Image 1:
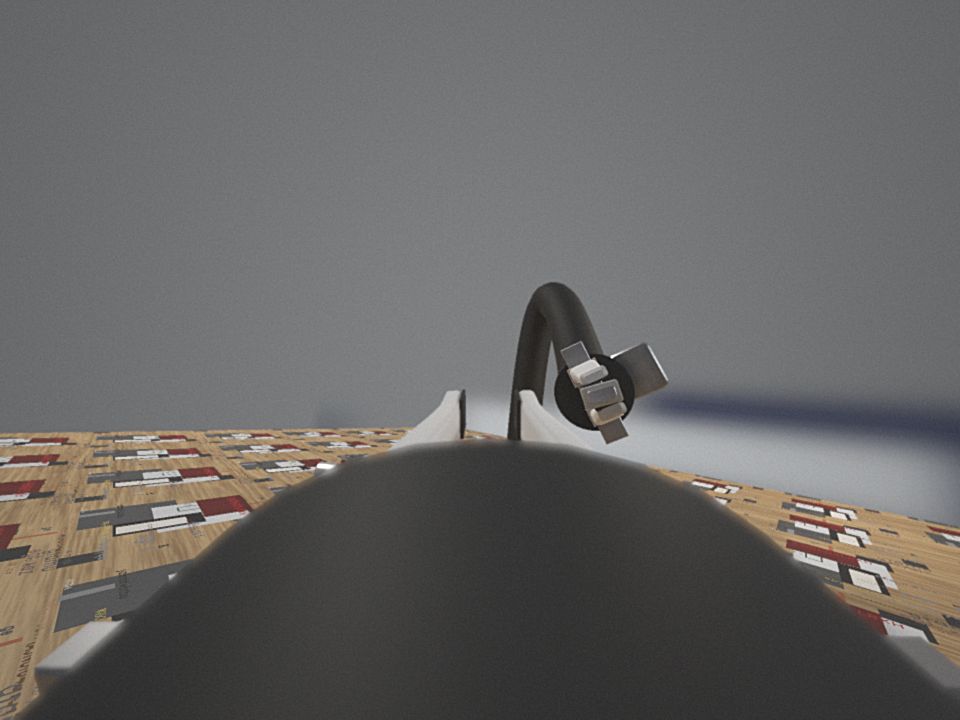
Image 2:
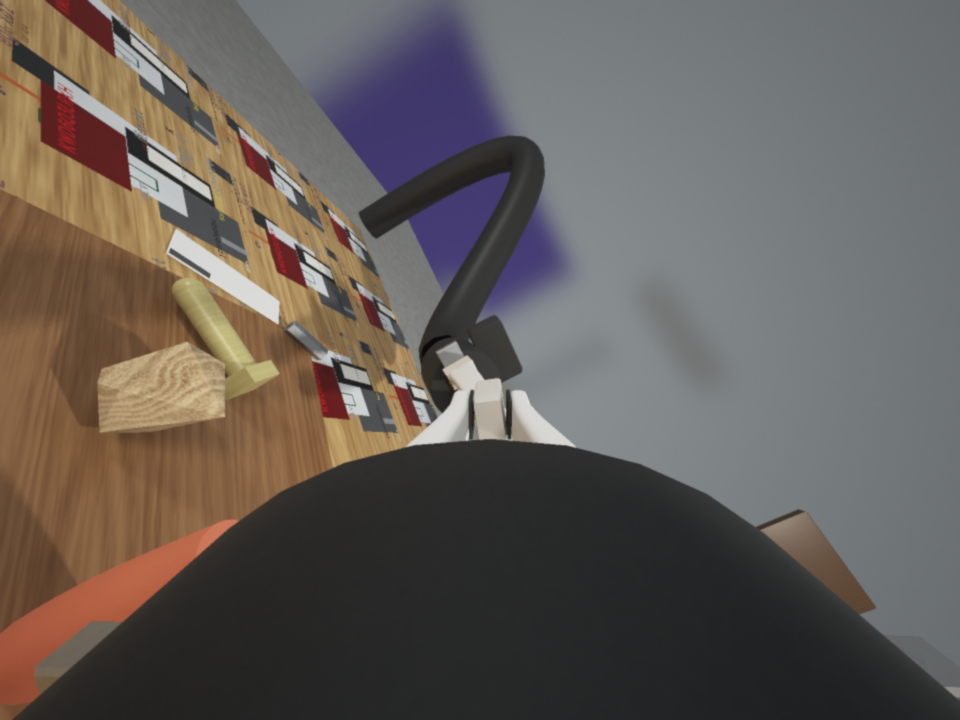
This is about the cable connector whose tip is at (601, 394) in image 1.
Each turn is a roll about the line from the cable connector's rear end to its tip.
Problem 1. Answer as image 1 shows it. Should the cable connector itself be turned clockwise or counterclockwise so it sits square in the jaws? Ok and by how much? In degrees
8.4° counterclockwise

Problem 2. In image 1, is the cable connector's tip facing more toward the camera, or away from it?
Toward

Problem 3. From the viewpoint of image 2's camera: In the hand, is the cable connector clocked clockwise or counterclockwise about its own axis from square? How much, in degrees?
8.4° counterclockwise
